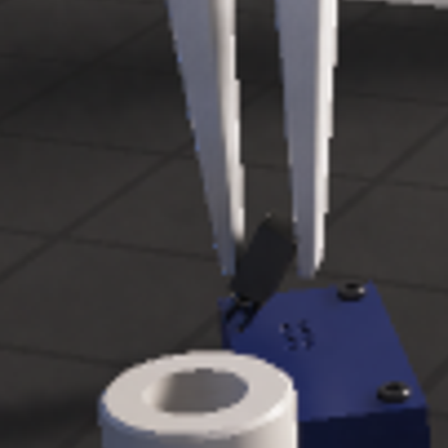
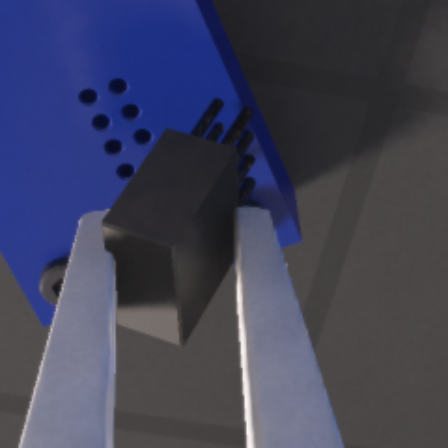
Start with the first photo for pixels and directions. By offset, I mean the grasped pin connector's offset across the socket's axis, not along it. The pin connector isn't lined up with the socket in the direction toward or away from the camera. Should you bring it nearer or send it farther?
Nearer
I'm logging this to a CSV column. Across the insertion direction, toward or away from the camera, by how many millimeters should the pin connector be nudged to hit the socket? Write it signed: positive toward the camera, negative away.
3.7
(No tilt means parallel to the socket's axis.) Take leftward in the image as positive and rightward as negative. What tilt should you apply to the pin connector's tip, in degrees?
-28.8°
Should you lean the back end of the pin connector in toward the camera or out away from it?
toward
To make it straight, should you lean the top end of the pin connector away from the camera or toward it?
toward
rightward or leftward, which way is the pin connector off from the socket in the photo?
leftward
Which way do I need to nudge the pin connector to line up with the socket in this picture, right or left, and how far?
Right, 11.7 mm
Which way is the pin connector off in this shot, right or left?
It's off to the left.
